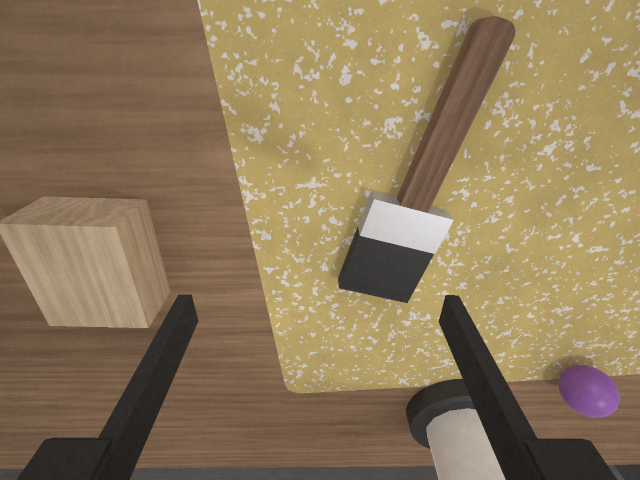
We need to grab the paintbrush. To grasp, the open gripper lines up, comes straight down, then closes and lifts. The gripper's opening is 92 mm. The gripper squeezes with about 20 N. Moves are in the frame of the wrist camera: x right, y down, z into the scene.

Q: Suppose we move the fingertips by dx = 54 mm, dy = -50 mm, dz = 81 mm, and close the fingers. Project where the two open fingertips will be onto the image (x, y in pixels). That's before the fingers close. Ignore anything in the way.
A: (332, 199) and (480, 200)

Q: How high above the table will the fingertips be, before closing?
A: 5 mm

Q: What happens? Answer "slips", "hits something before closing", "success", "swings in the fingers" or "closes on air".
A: success

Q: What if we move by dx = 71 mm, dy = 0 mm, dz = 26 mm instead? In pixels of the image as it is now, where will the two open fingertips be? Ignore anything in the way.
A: (373, 295) and (576, 296)

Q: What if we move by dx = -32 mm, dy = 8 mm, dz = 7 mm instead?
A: (121, 324) and (353, 325)
